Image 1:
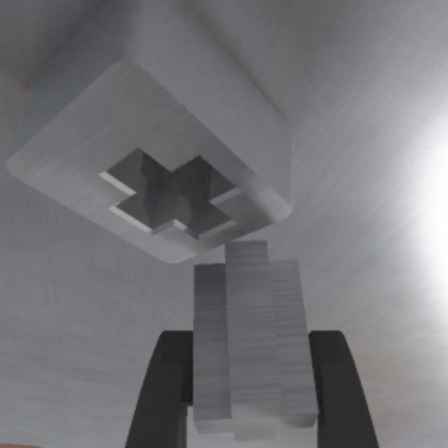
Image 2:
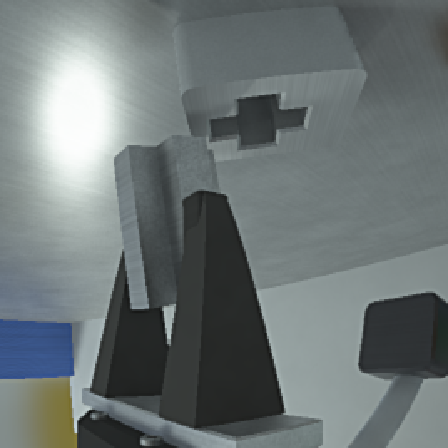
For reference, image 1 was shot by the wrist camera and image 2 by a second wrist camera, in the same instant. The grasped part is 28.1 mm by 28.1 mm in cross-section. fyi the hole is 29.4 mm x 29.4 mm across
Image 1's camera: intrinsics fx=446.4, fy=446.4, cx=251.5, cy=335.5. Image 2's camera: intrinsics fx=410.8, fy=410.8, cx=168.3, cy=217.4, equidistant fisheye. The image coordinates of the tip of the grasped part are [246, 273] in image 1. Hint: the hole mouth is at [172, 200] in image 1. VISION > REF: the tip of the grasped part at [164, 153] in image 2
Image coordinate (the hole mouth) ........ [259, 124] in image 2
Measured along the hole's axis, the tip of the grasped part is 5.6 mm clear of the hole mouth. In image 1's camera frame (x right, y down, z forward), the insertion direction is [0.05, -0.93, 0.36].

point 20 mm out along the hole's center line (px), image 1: [161, 275]
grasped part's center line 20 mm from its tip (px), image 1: [250, 336]
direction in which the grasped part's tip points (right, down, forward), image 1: [-0.06, -0.88, 0.47]
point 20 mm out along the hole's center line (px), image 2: [271, 186]
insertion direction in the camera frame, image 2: [-0.08, -0.95, 0.31]
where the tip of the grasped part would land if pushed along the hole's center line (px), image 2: [162, 137]
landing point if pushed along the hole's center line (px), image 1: [247, 256]
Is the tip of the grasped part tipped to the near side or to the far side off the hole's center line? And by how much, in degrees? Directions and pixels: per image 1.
8° to the far side
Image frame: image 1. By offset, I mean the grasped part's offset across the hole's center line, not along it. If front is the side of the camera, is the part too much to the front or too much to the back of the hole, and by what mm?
Too much to the back, 20.9 mm.
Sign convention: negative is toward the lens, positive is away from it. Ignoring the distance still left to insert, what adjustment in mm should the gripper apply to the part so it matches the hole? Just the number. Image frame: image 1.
-20.9
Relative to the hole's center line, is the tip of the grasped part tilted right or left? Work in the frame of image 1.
left
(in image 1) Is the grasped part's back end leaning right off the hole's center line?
yes
